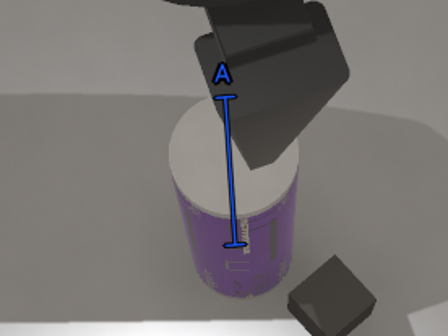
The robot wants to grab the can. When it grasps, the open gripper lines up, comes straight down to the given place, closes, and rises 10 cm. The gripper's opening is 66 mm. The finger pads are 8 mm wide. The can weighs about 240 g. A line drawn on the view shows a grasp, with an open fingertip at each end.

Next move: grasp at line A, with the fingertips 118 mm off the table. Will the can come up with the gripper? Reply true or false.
true
